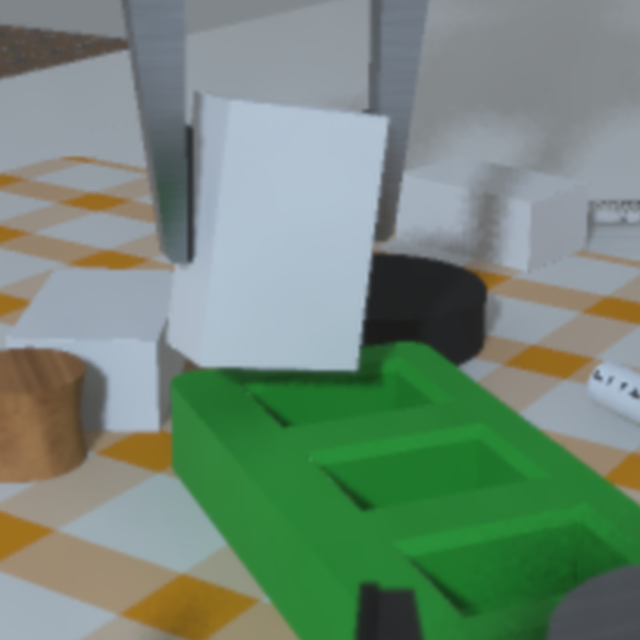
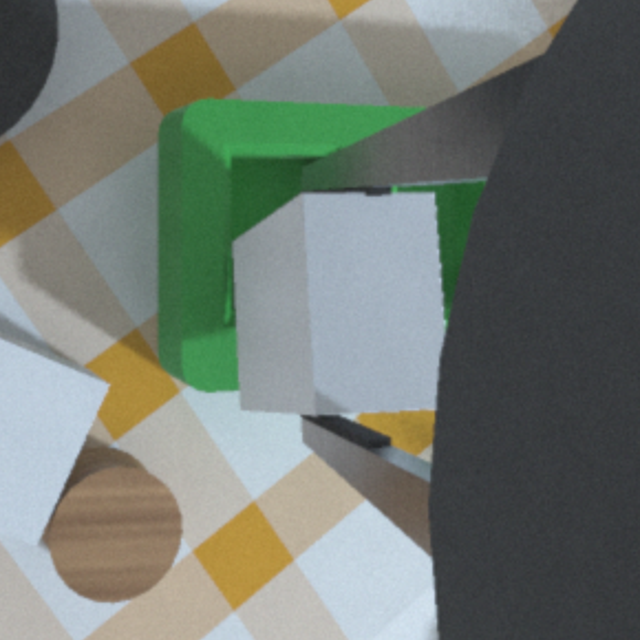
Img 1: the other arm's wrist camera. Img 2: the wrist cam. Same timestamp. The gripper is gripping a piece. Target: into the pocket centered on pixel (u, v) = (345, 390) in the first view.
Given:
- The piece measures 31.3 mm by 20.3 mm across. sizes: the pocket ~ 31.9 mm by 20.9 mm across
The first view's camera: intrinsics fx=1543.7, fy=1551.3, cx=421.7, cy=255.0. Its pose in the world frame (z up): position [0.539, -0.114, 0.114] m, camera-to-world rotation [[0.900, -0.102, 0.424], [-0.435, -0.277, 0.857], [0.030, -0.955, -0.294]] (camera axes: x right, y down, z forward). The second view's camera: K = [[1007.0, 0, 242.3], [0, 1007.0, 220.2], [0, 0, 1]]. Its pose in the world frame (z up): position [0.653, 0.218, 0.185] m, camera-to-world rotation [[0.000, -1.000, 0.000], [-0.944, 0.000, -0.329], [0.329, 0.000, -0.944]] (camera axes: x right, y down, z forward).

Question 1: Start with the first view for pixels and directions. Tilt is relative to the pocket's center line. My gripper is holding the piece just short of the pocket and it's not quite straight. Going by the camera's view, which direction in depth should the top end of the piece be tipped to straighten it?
Toward the camera

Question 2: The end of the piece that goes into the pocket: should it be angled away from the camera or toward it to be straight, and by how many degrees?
Away from the camera, 10°

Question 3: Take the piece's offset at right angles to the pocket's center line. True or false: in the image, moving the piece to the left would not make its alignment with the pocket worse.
False

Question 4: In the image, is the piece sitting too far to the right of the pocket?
No

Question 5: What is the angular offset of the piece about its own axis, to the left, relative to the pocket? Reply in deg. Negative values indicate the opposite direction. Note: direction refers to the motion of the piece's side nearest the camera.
0

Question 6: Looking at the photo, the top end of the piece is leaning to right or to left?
right

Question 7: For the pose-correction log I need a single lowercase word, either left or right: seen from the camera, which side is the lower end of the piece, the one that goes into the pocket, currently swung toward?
left

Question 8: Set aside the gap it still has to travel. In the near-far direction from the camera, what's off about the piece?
It's too near the camera.

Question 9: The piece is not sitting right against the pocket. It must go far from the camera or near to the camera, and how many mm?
Far from the camera, by 3.9 mm.

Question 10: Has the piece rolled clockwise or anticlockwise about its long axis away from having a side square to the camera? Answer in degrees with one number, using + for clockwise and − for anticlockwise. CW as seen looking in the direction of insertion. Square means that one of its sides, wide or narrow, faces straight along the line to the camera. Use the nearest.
-22
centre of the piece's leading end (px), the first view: (260, 356)
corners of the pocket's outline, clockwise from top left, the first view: (250, 383), (396, 362), (441, 398), (288, 422)
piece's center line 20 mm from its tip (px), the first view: (273, 253)
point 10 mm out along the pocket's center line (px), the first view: (346, 342)
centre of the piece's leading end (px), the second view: (288, 323)
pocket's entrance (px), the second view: (283, 234)
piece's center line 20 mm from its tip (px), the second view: (319, 315)
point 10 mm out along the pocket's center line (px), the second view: (303, 235)
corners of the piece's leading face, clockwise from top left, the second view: (232, 242), (334, 240), (344, 404), (240, 410)
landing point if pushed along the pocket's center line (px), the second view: (272, 319)
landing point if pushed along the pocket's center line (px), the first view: (260, 398)

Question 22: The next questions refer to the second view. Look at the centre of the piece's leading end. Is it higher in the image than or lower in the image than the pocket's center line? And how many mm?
16.8 mm lower

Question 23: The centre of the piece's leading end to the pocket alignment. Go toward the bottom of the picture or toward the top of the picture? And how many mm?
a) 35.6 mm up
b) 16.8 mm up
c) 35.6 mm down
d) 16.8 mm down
b
